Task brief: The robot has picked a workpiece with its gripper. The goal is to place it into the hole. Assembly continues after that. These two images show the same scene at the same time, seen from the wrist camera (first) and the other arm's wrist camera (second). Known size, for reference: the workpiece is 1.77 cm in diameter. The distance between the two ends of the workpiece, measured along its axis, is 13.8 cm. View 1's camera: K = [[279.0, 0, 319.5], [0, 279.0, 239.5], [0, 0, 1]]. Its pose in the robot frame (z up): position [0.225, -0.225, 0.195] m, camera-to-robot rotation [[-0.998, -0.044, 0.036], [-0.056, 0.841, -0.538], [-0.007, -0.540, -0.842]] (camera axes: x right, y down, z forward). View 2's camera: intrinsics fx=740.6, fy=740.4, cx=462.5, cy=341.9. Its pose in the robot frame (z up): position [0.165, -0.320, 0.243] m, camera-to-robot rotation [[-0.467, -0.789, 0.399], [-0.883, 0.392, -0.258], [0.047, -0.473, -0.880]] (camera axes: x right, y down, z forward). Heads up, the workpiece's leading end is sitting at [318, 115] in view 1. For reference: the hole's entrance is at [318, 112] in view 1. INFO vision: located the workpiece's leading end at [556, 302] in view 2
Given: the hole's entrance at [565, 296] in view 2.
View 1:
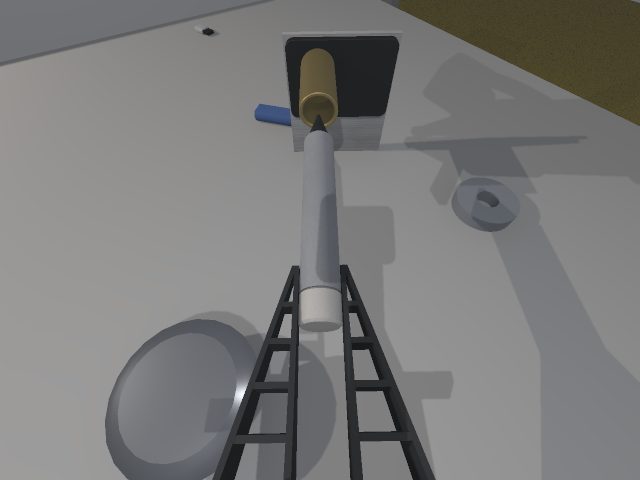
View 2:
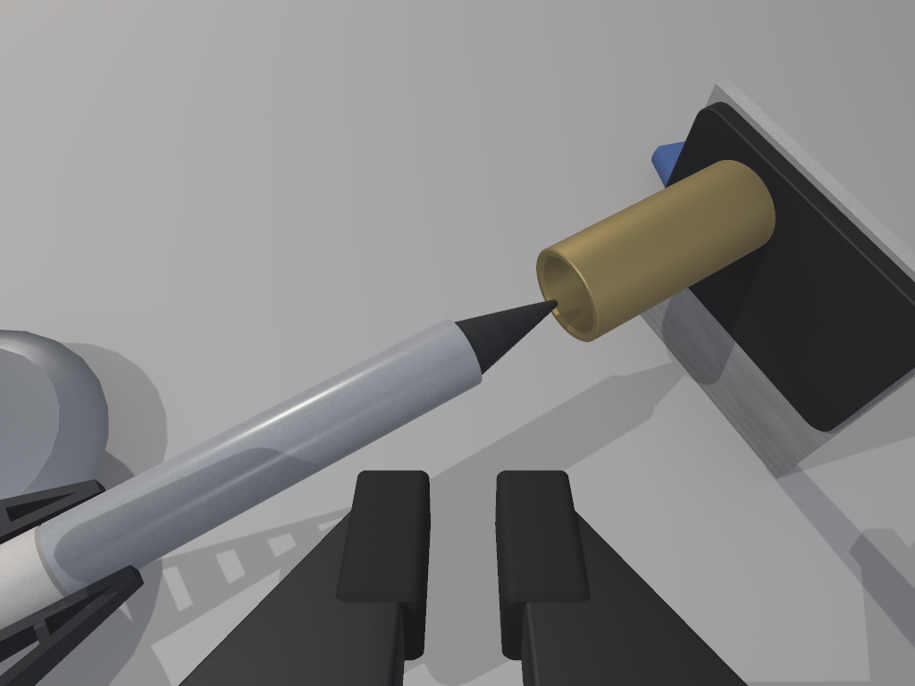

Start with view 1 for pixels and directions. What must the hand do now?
It's lined up and straight, so slide it straight in.
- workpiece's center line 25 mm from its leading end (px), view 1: [318, 140]
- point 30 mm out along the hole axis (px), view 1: [319, 141]
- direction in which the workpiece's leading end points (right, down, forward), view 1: [-0.01, -0.84, 0.54]
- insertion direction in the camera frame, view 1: [-0.02, -0.84, 0.54]
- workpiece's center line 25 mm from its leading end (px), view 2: [472, 346]
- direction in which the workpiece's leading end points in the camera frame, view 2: [0.85, -0.44, 0.28]
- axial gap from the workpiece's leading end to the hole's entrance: 2.7 mm
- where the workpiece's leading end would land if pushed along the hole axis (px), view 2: [564, 297]
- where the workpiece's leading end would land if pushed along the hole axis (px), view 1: [318, 113]
